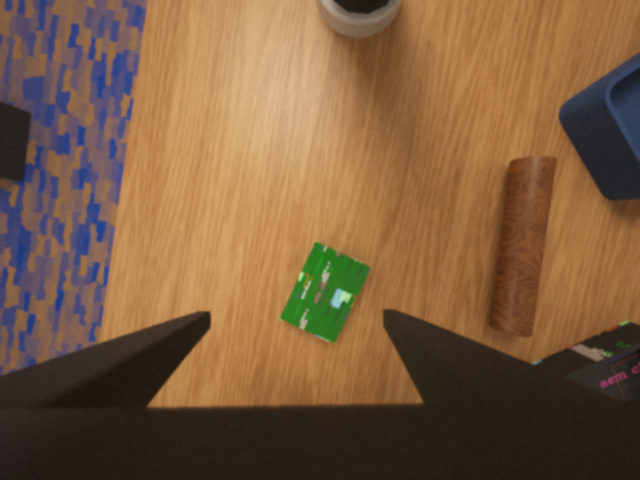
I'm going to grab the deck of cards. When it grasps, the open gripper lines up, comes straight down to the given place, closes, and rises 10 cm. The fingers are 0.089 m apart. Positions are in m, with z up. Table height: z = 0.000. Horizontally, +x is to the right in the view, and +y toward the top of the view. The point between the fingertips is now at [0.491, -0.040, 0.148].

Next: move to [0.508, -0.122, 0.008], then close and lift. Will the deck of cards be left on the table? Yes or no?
Yes

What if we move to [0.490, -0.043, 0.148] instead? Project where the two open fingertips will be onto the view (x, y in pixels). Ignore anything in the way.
[208, 325] and [380, 323]

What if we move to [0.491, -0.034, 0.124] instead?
[226, 294] and [372, 293]
